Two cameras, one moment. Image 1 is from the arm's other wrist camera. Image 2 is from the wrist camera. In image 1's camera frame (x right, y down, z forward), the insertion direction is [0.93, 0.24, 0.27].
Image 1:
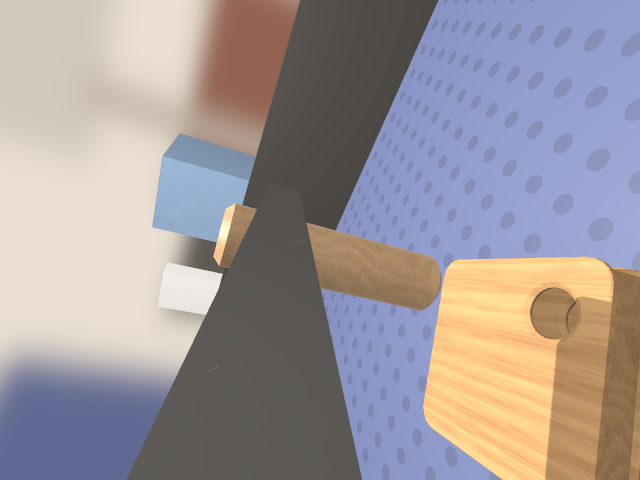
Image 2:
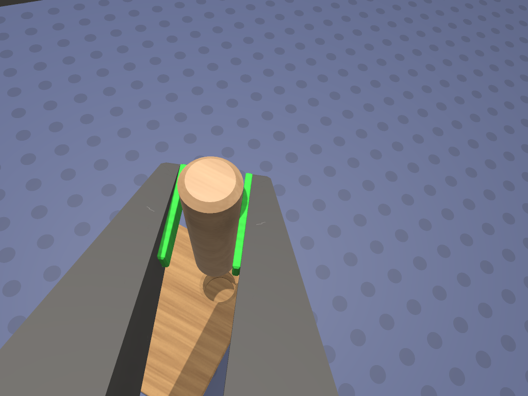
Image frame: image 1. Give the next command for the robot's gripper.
Move the gripped peg 1 mm to the near side. Then slide it straight in.
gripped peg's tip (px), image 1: (428, 284)
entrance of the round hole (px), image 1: (549, 312)
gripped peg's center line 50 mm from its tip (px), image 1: (265, 244)
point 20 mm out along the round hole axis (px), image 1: (502, 300)
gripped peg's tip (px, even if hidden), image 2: (216, 258)
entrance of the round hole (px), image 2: (219, 285)
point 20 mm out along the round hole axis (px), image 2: (219, 275)
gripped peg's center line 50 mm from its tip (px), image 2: (212, 201)
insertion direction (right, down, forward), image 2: [-0.11, 0.45, 0.88]
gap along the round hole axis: 47 mm
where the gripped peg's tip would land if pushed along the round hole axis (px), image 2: (217, 284)
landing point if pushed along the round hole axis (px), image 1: (546, 312)
